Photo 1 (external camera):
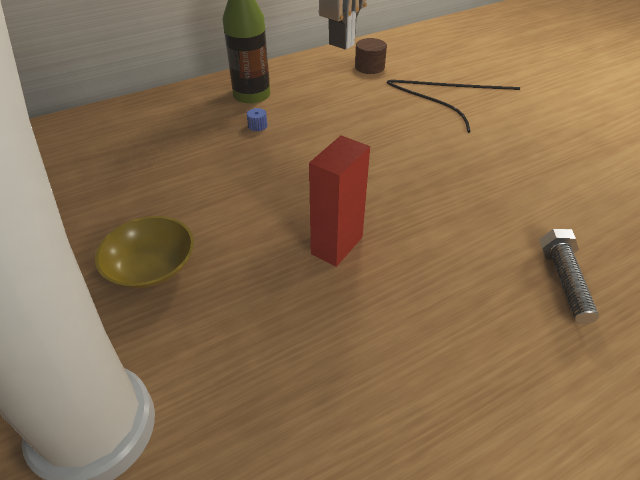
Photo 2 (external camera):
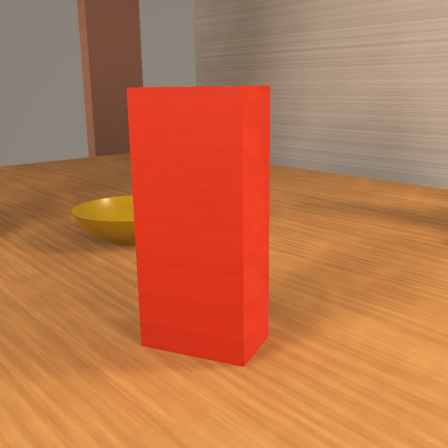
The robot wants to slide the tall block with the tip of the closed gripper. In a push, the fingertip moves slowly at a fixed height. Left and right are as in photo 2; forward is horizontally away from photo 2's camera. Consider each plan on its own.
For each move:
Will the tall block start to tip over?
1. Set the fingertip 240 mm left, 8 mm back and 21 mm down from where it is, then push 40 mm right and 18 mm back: Yes
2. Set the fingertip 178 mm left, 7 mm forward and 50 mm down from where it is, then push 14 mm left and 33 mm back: Yes
